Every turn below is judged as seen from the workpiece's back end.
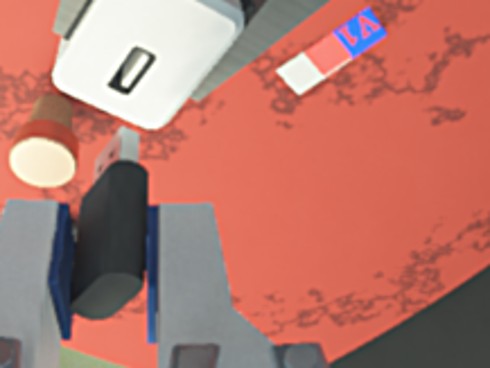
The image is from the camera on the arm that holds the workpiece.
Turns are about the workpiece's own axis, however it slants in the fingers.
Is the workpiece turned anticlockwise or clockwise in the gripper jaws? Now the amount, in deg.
31° clockwise
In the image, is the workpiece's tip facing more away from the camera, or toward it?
Away
